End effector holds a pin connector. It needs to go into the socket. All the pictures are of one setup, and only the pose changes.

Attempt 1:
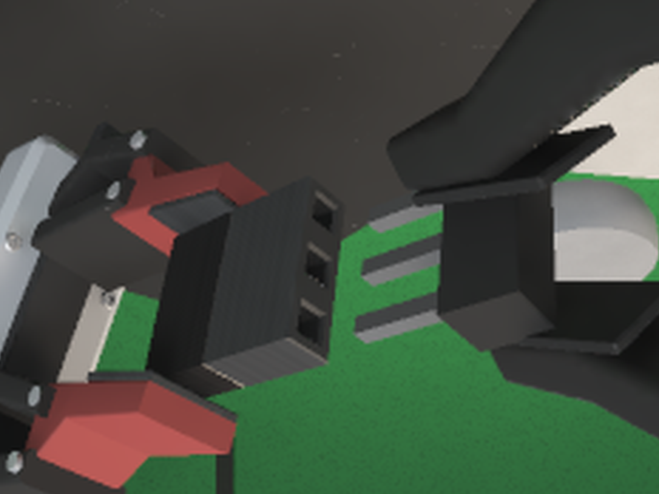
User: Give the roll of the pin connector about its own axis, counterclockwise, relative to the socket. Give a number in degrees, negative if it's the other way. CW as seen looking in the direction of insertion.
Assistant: -2.3
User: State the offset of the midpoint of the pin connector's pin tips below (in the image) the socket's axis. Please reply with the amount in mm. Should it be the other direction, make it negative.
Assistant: 4
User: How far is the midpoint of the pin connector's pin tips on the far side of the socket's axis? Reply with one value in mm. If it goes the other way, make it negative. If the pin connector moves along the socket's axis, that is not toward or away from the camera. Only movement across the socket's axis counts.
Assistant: 3
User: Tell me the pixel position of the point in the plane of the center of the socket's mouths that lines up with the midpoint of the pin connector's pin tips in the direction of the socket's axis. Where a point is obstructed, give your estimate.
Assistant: (336, 284)

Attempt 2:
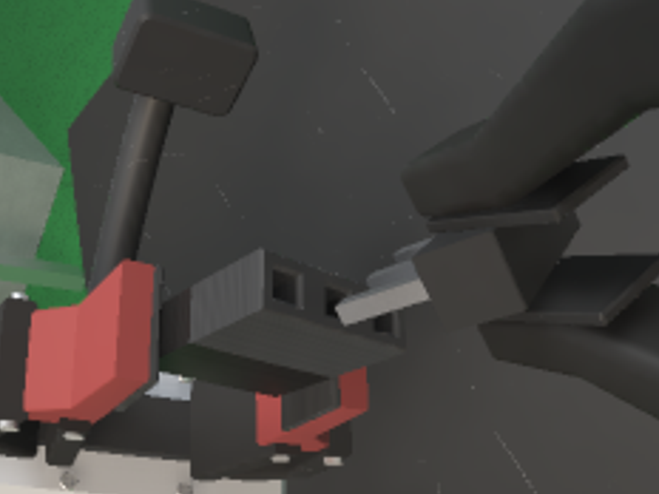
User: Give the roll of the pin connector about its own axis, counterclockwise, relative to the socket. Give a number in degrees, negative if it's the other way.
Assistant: 41.3
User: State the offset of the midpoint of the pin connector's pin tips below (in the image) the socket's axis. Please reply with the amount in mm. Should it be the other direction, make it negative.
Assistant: -1
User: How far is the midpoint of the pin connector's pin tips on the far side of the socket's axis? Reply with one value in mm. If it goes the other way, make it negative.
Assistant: 7
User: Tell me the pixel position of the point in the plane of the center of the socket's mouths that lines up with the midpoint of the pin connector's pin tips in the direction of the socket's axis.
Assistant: (360, 290)
